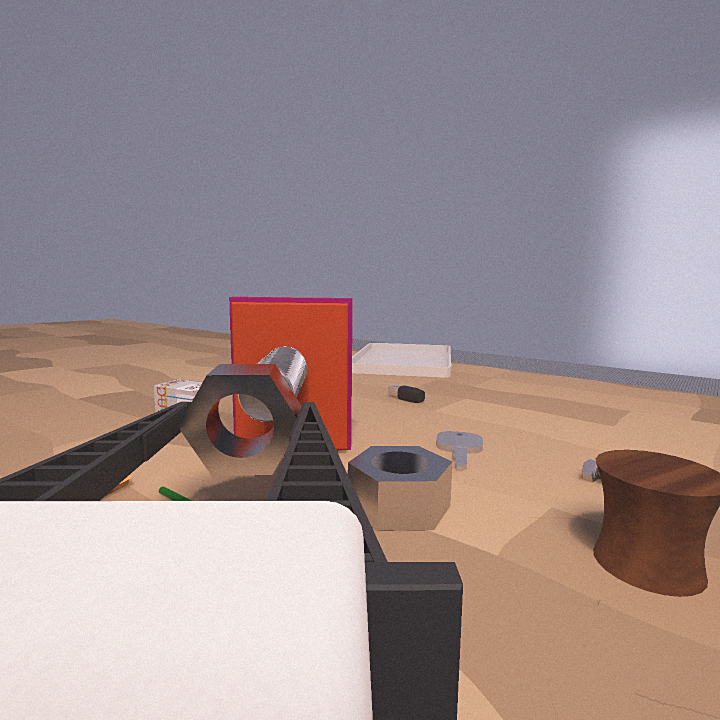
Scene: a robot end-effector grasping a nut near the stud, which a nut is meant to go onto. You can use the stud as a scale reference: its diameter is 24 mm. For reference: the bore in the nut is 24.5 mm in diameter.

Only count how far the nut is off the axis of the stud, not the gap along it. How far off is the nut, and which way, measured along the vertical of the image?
6.0 mm toward the bottom
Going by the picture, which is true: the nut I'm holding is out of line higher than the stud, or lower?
lower
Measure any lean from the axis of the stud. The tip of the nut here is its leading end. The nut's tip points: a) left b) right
a
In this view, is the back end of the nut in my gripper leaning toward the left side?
No
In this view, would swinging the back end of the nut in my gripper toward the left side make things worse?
No
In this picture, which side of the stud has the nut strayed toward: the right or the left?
It has strayed toward the left.
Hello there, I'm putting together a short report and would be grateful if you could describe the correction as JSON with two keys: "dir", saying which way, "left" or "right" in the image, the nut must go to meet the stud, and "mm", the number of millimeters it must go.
{"dir": "right", "mm": 6.7}
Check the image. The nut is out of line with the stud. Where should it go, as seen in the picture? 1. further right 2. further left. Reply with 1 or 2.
1
